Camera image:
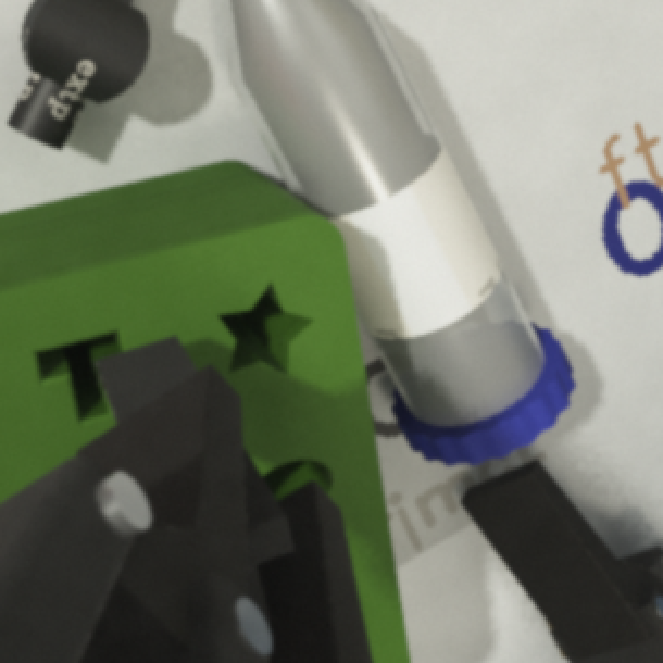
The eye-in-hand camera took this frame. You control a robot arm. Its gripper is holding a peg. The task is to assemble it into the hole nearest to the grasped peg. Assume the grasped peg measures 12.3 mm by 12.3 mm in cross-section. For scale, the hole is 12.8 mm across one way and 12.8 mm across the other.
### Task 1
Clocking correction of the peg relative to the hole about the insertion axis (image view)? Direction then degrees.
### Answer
CW 2.9 deg
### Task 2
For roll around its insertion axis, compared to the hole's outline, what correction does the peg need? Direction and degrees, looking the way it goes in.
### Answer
Clockwise 2.9°
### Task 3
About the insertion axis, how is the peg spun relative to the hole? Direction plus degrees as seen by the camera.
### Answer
CCW 2.9°
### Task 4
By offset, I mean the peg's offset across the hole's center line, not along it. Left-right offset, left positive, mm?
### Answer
-7.9 mm
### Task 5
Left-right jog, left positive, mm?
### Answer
7.9 mm
